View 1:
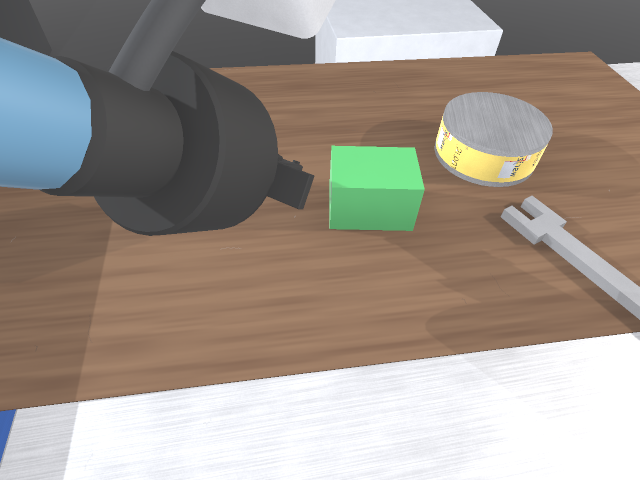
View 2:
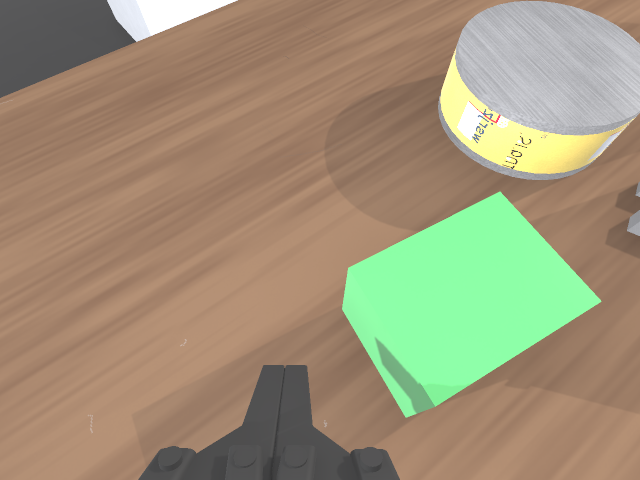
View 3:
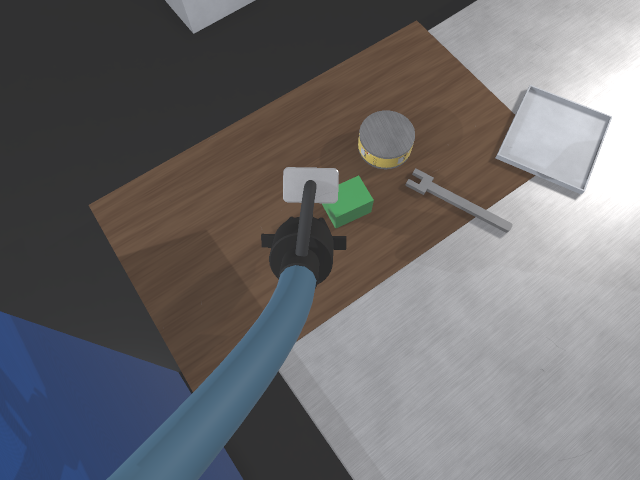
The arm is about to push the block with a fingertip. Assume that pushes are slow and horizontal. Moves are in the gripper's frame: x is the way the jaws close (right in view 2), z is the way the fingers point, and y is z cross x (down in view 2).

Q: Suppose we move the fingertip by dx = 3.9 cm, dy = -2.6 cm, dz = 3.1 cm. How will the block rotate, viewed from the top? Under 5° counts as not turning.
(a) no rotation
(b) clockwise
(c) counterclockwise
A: b

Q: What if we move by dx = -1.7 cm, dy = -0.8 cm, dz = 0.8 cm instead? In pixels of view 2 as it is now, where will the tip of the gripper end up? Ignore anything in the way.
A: (230, 342)

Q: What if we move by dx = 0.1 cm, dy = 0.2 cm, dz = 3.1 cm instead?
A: (295, 325)

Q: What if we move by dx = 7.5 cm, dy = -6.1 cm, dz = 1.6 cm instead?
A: (570, 154)

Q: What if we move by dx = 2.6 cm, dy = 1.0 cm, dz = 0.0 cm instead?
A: (374, 410)

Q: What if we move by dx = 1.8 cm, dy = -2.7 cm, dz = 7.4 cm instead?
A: (339, 213)

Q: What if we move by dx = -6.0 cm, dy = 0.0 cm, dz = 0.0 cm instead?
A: (73, 381)
